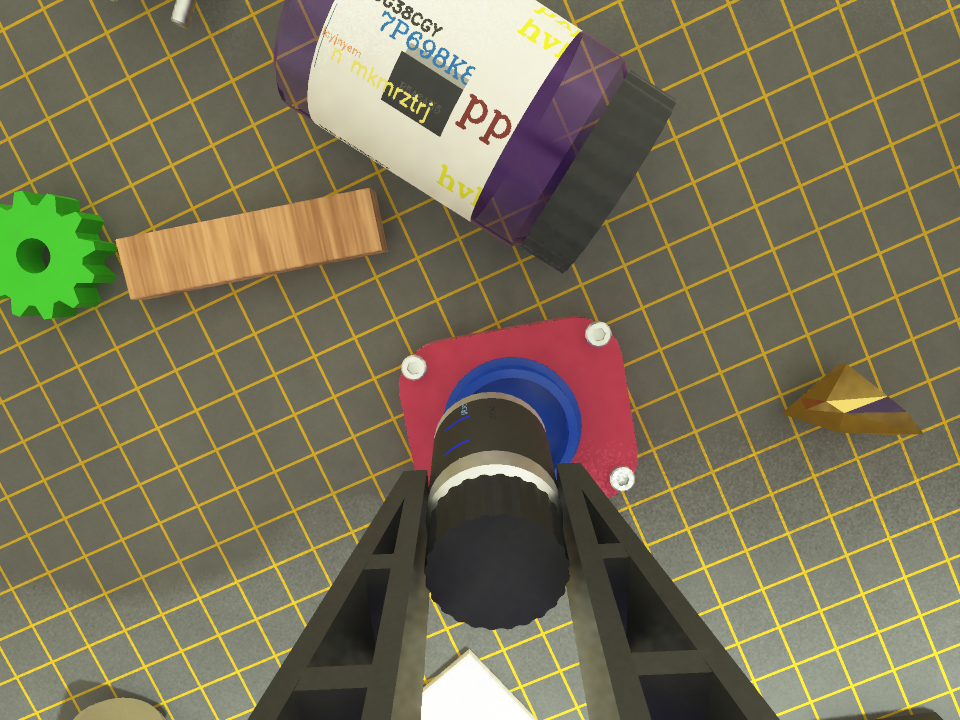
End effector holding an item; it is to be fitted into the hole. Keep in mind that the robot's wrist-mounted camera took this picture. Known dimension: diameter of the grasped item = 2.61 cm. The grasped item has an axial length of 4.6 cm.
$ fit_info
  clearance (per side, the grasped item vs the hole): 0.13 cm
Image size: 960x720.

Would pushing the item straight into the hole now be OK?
Not yet. Swing the item's tail end 2° left and 16° up in the image, pivoting on its leading end. Shift the item 5.5 mm right and 2.0 mm down in the image. Then guide it straight in.
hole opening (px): (512, 433)
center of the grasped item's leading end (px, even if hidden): (490, 438)
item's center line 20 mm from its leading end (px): (492, 486)
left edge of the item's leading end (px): (443, 439)
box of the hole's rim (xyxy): [456, 377, 568, 487]
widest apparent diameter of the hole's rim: 112 px
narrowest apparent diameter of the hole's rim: 109 px
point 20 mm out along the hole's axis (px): (514, 453)
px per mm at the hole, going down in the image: 3.8
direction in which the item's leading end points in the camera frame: [-0.01, -0.39, 0.92]
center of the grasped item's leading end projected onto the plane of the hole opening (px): (491, 425)
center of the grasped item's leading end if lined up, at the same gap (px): (513, 447)
